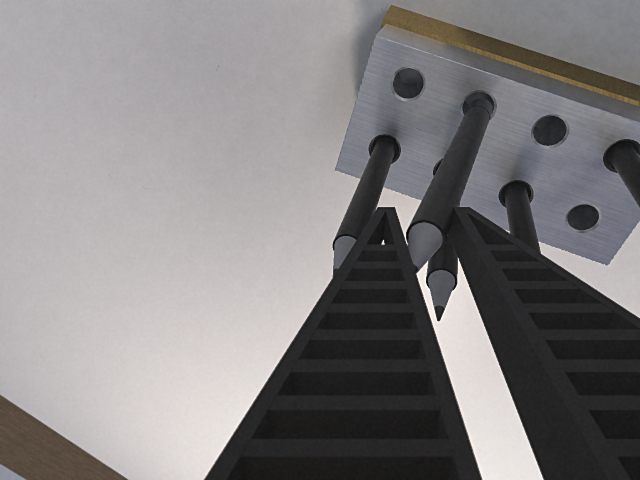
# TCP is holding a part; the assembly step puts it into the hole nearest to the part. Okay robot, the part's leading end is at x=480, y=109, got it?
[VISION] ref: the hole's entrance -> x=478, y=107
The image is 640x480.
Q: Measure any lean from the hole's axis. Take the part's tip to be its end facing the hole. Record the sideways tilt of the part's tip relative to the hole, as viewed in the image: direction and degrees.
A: Right, 8°
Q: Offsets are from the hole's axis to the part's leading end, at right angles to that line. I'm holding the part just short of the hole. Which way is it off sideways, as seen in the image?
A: Right.
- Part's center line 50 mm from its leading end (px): x=461, y=153
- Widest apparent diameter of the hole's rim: 33 px
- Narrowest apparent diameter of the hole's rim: 29 px
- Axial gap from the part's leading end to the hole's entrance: 0.27 cm
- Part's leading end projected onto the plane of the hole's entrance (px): x=480, y=107
